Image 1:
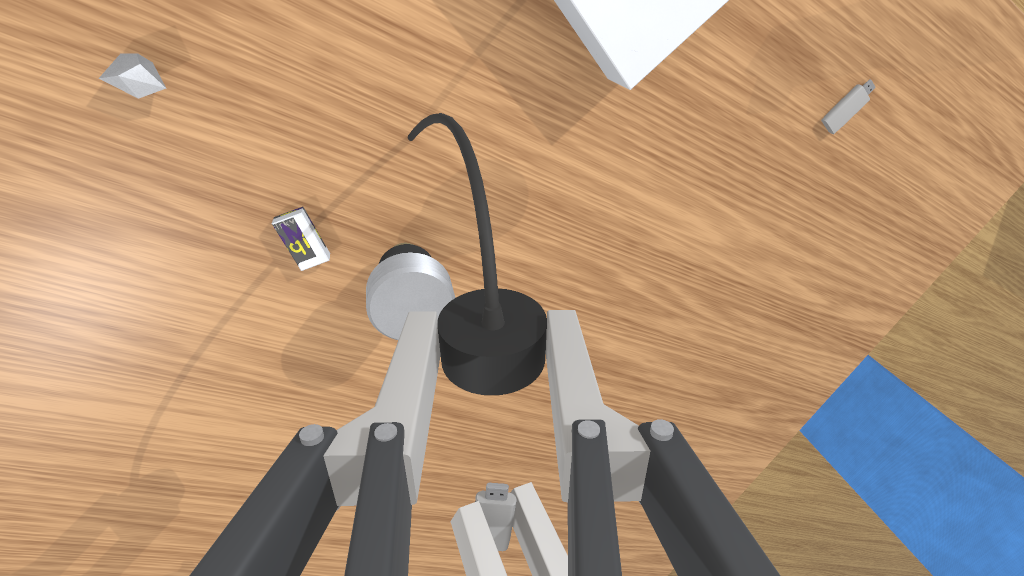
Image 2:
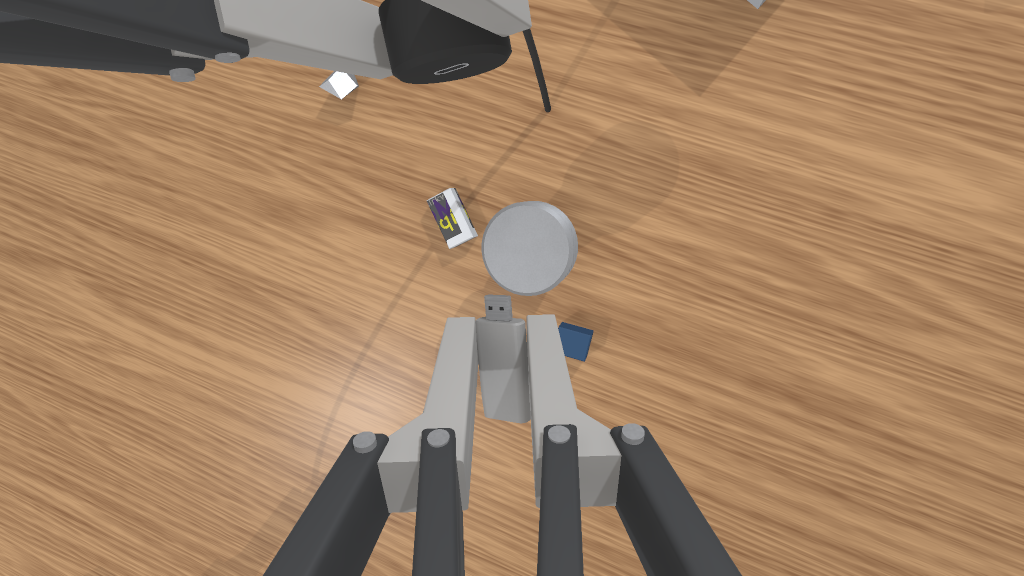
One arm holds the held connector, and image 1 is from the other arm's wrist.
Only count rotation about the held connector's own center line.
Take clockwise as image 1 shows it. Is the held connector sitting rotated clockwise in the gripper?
yes

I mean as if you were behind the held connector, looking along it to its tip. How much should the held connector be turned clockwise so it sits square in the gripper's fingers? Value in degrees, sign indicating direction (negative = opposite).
+29.2
